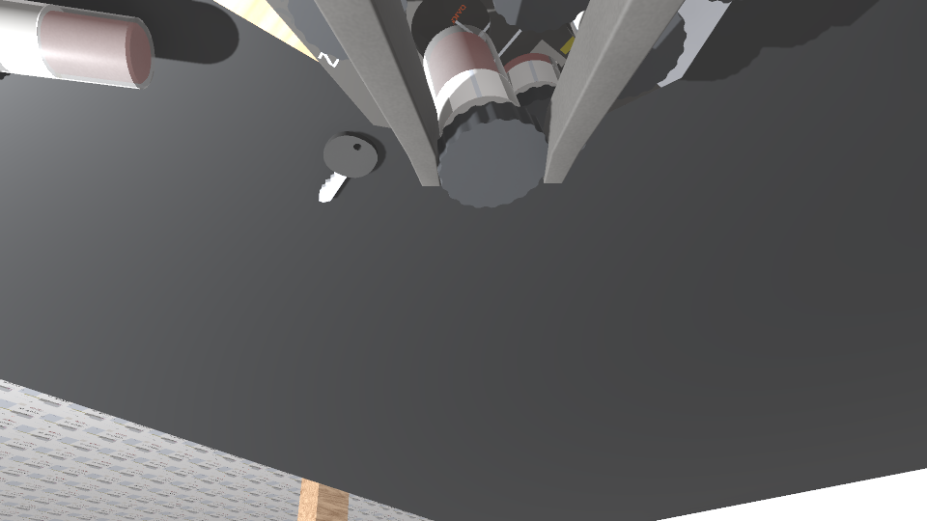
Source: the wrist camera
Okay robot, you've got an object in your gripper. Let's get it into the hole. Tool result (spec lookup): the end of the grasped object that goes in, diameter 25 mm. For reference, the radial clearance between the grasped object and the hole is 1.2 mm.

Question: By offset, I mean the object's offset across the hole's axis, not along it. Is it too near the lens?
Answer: No
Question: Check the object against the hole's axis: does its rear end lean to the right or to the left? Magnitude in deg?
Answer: Right, 5°
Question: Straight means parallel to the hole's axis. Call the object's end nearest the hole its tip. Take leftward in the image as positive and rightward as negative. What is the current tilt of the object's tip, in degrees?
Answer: 5°
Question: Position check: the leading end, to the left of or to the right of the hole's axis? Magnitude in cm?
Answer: Right, 0.12 cm
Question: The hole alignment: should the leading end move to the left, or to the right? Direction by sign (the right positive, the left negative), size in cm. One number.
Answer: -0.12
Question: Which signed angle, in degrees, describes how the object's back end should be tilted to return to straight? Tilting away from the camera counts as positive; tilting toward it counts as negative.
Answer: -2°
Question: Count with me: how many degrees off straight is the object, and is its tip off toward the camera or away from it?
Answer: 2 degrees, toward the camera.
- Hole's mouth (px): (451, 30)
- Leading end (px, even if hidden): (459, 59)
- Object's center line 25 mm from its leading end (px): (473, 101)
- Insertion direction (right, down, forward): [-0.09, -0.77, 0.63]
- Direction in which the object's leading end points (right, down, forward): [-0.18, -0.77, 0.61]
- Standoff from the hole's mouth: 0.83 cm
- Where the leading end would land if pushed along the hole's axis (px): (457, 47)
